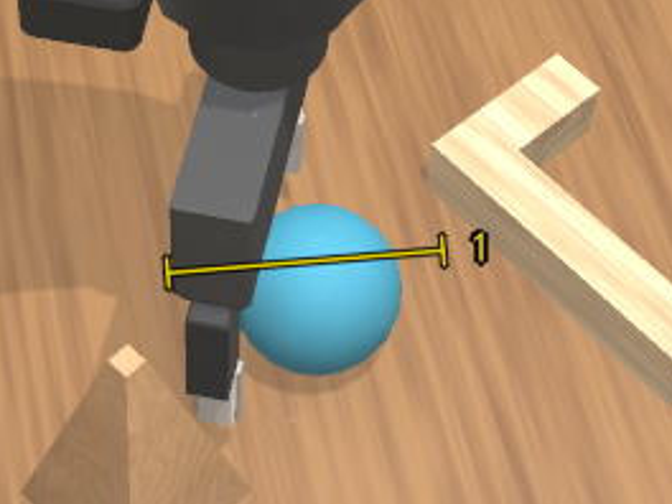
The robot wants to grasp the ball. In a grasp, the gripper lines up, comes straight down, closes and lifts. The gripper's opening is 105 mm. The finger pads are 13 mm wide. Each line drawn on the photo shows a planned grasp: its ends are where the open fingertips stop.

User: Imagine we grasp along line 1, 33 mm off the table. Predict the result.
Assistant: It's held firmly, and lifts cleanly.
